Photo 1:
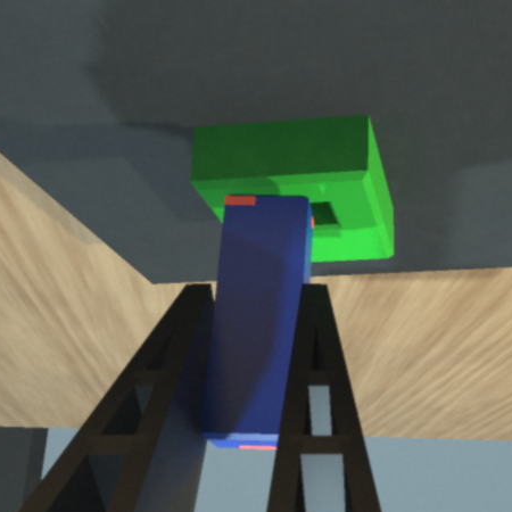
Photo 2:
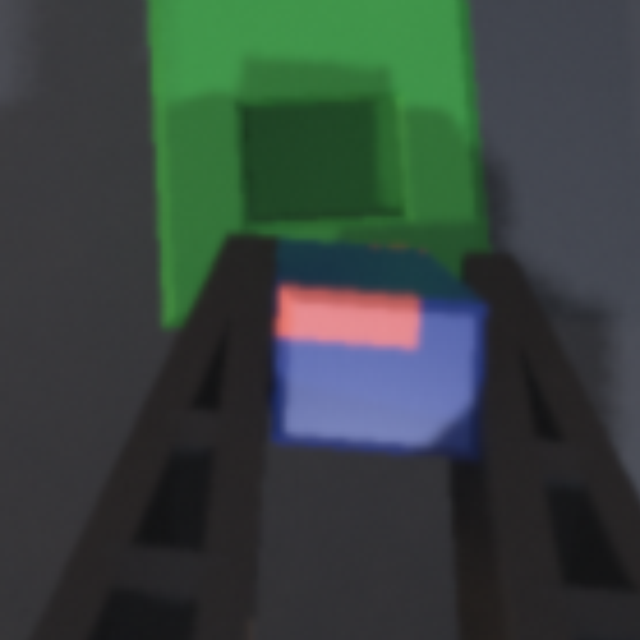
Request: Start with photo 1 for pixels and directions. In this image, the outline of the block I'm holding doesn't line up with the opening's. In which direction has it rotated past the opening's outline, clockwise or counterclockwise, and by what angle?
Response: Clockwise, 7°.

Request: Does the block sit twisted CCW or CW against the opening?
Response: It sits twisted 7° CW.

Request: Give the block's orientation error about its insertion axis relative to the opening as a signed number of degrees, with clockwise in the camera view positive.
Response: 7°

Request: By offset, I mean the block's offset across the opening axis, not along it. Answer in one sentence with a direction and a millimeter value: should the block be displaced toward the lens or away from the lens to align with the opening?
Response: It should be displaced 12.7 mm away from the lens.

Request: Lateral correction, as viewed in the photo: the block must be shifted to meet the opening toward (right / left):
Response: Right

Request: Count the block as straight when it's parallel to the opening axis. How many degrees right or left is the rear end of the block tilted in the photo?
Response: 2° left.

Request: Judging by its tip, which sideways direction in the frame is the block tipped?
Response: Right
